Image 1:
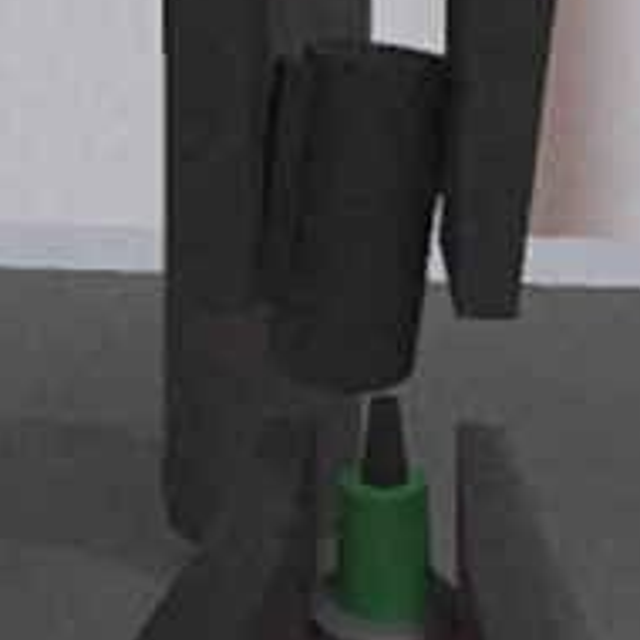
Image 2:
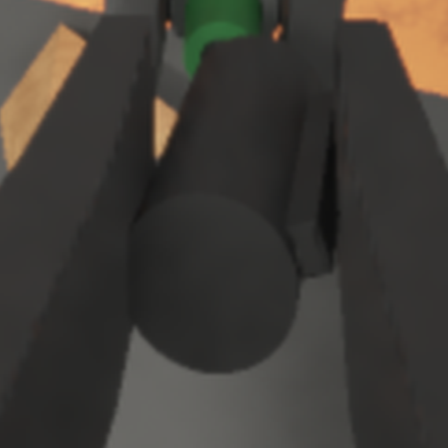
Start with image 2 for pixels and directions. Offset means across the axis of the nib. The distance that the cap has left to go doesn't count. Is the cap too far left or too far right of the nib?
right

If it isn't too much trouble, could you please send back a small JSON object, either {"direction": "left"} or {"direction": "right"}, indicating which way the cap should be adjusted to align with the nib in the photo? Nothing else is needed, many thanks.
{"direction": "left"}

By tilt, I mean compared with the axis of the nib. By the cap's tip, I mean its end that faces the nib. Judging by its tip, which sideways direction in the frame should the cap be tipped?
Left

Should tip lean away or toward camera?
toward

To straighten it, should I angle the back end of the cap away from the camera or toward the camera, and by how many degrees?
Away from the camera, 5.1 degrees

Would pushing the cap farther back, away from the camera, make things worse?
No

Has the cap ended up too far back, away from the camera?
No

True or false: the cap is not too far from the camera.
True
